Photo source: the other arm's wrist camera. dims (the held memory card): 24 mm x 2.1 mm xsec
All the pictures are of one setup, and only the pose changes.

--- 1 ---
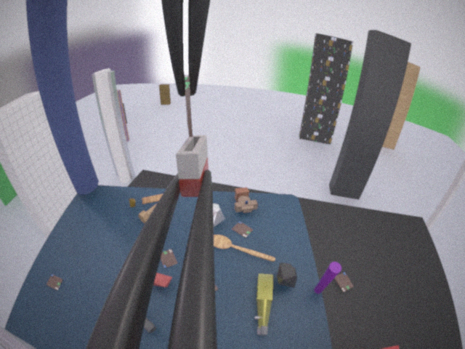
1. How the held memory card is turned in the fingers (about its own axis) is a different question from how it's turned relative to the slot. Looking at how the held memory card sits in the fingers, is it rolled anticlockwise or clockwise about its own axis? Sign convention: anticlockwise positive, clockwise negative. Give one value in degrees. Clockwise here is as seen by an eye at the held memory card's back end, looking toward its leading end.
0
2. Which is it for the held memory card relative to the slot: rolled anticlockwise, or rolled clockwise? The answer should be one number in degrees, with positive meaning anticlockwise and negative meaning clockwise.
15
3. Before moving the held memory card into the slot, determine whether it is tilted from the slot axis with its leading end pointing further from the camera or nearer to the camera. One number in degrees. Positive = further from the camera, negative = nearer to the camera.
4
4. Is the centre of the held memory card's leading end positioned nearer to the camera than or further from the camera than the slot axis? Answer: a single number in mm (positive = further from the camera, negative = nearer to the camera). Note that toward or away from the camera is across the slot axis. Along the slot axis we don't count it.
8
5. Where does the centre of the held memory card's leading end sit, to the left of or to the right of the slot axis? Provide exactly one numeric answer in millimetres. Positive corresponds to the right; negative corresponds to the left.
-1
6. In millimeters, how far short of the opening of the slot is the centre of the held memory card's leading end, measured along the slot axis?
5 mm

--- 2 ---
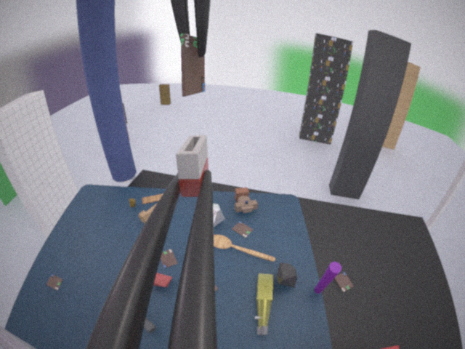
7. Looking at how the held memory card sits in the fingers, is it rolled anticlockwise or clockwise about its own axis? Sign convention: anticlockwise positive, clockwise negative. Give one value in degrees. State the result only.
-16
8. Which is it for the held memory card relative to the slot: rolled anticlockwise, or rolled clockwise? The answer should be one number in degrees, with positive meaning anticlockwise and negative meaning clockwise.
-16
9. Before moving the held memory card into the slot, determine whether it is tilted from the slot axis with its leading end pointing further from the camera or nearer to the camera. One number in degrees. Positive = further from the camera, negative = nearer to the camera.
1
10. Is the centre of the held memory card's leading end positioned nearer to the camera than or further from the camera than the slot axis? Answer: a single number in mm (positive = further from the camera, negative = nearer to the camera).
5
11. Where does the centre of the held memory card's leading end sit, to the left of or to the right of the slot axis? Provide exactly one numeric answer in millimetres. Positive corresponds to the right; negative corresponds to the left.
3
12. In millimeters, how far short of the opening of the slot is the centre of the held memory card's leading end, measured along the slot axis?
27 mm

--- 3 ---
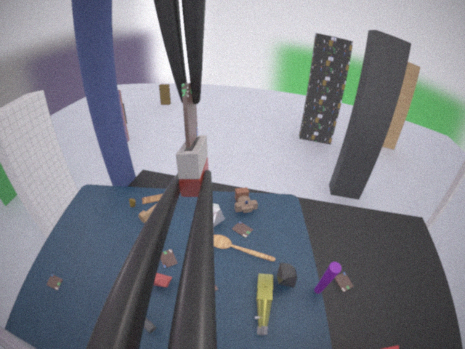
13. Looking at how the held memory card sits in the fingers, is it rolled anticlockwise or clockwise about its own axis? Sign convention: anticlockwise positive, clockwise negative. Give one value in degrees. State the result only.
0
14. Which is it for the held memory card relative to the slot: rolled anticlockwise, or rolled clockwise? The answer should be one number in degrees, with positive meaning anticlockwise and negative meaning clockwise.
0
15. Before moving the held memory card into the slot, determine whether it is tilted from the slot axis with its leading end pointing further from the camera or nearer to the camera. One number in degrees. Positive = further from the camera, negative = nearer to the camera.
0
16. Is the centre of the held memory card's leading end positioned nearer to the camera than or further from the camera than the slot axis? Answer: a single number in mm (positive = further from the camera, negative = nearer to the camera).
0
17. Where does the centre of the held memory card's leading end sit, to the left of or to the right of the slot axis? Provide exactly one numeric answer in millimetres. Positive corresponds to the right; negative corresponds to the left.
0
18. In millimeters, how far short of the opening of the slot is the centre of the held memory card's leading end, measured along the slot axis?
1 mm

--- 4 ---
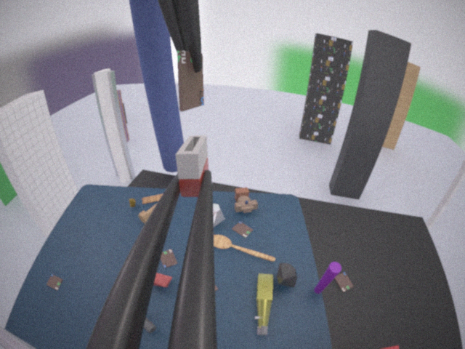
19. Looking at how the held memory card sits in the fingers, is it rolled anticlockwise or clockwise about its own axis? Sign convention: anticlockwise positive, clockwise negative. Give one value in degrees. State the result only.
0
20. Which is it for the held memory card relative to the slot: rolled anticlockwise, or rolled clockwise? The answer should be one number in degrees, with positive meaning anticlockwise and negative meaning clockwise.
-19
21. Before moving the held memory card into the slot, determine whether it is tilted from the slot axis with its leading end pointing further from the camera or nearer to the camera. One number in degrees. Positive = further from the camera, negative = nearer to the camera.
0
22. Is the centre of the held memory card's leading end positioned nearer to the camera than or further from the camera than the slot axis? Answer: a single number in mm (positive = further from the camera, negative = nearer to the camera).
8
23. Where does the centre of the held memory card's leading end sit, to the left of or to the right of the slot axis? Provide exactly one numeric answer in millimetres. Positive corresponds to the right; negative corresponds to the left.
1
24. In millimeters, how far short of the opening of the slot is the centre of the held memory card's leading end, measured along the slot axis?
19 mm

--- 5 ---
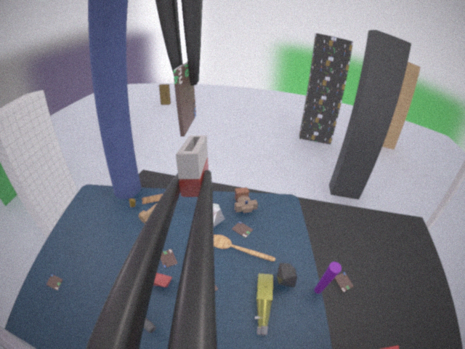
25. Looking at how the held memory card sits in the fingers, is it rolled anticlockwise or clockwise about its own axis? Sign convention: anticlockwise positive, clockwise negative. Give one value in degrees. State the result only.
-1
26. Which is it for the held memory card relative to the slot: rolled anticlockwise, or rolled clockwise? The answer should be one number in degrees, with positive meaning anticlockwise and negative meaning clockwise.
-4
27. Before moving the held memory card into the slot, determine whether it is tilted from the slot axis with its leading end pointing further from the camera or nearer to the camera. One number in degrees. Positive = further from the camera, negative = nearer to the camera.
14
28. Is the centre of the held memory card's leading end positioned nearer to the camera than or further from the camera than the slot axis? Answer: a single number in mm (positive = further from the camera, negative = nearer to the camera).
-5
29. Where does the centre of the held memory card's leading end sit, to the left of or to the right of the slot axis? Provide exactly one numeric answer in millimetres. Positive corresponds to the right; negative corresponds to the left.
-1
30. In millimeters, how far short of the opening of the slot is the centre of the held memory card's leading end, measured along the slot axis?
12 mm

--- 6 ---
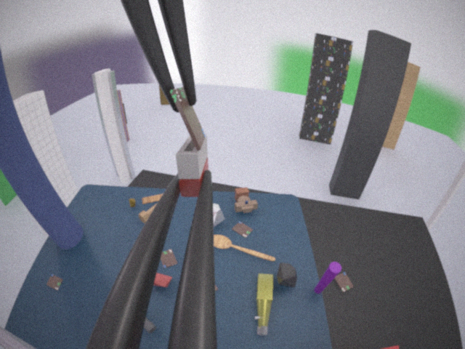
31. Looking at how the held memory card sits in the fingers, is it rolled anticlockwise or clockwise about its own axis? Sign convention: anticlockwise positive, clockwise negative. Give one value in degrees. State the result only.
-28
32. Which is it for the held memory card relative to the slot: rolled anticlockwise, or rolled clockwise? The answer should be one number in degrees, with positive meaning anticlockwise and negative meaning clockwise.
2
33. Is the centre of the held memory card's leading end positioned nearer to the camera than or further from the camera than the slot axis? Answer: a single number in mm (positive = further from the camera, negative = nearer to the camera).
-4
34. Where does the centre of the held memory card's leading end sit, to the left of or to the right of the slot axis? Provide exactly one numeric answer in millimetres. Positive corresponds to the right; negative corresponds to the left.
5
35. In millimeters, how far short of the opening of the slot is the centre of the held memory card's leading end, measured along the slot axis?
1 mm

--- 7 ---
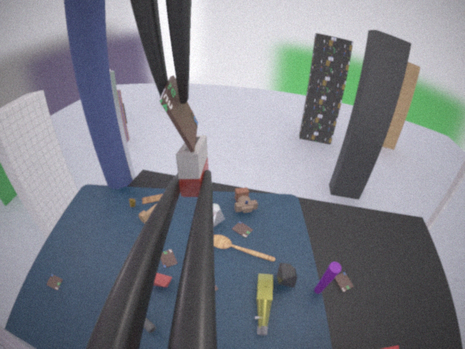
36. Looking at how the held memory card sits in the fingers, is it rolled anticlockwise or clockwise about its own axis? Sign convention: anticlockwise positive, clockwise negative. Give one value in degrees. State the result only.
4
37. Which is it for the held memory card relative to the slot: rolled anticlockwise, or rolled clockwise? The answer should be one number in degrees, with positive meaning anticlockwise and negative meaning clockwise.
0
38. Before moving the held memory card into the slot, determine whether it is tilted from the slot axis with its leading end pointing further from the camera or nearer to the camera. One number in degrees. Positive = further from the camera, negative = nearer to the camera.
21
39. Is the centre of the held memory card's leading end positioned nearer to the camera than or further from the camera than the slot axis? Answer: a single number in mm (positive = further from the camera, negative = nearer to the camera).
-5
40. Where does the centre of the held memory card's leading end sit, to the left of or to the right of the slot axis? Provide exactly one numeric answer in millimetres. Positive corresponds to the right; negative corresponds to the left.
1
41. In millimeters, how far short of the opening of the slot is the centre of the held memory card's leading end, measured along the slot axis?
5 mm

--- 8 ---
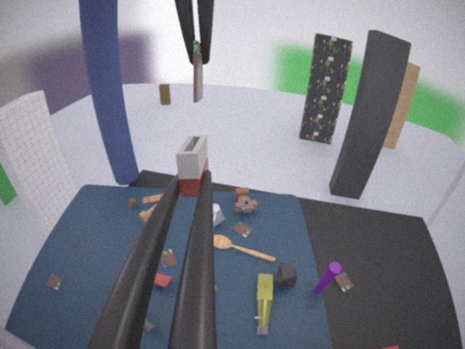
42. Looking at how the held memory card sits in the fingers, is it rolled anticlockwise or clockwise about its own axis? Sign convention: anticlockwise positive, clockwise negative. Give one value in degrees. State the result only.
3
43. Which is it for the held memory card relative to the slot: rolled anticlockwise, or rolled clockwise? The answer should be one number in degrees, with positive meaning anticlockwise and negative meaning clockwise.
2
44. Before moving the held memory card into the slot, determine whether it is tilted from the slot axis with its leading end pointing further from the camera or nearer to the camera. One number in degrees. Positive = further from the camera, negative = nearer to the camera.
-1
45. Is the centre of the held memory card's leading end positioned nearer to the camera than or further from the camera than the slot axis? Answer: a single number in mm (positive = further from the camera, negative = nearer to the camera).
6
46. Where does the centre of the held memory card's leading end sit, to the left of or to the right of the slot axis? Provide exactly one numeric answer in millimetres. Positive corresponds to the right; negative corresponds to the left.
5
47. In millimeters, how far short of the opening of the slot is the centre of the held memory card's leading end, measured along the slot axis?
23 mm
